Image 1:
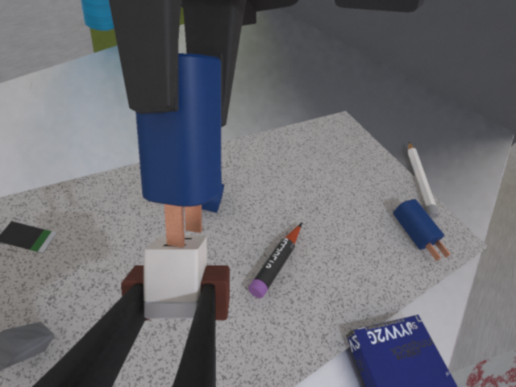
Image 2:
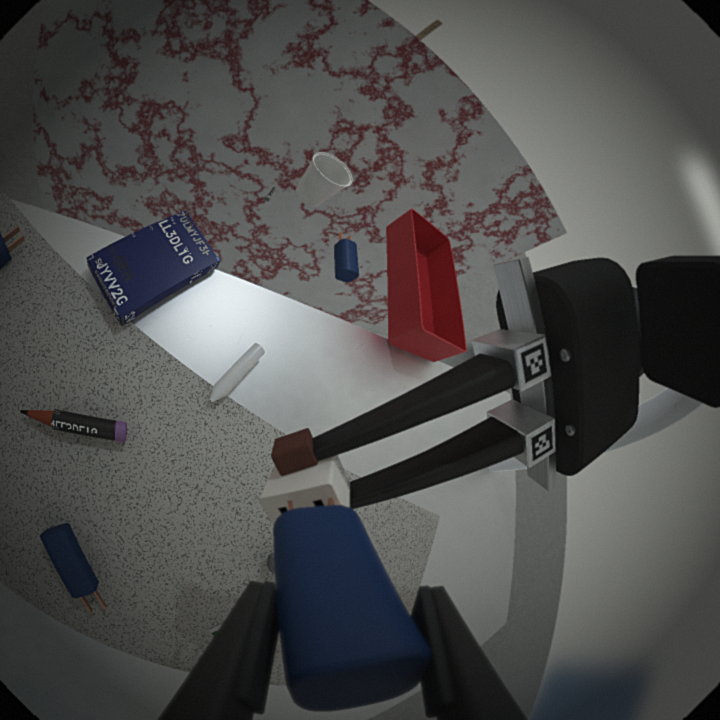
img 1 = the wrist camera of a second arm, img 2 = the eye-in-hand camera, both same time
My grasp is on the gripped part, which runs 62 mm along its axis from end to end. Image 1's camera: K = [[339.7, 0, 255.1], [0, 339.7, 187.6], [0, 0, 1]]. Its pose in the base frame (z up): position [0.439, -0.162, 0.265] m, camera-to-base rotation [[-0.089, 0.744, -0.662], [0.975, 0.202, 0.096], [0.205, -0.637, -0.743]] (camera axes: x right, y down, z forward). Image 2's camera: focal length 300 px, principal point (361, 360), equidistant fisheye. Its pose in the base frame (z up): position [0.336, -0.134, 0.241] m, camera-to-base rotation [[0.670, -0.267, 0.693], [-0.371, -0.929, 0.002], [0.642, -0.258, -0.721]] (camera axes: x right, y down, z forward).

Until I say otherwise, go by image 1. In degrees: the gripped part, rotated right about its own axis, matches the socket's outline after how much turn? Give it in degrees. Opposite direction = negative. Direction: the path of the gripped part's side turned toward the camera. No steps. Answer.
20

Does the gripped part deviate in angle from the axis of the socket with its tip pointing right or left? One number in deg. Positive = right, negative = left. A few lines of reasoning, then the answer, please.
Tip at (185, 238)
50 mm back along its center line: (179, 95)
If it were straight, that would be at (185, 99)
The difference has a component of 6.0 px left
At about 3.03 px/mm, that's 6.0 / 3.03 = 2.0 mm
Its rear end leans asin(2.0 / 50) = 2° that way, so its tip points right
Answer: 2

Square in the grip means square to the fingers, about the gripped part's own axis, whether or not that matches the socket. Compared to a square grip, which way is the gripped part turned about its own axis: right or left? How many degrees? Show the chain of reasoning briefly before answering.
Across its tip, its midline runs from (177, 237) to (193, 239)
Square in the fingers, that would run from (177, 237) to (192, 239)
So it's rolled about 1° right
Answer: Right, 1 deg

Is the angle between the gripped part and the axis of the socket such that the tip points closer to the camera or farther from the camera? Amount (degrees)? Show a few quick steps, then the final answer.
If it were straight, the gripped part would be seen about 79° from end-on
It's seen about 65° from end-on
Its rear end leans 79 - 65 = 14° closer to the camera, so its tip points farther from the camera
Answer: Farther, 14 deg

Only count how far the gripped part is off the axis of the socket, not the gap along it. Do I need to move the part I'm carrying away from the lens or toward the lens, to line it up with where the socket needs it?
I need to move it away from the lens.

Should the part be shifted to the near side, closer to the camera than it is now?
No
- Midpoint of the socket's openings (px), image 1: (178, 241)
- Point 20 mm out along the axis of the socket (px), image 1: (178, 188)
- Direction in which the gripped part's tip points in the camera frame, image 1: [-0.02, 0.95, 0.30]
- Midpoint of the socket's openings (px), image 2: (303, 512)
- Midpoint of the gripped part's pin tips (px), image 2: (310, 506)
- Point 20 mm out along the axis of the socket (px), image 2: (294, 556)
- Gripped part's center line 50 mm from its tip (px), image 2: (345, 639)
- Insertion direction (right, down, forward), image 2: [-0.02, -0.20, 0.98]
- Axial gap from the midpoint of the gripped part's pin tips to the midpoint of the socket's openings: 2.0 mm
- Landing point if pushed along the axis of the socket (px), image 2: (311, 502)
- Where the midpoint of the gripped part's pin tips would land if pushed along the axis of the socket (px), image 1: (185, 244)
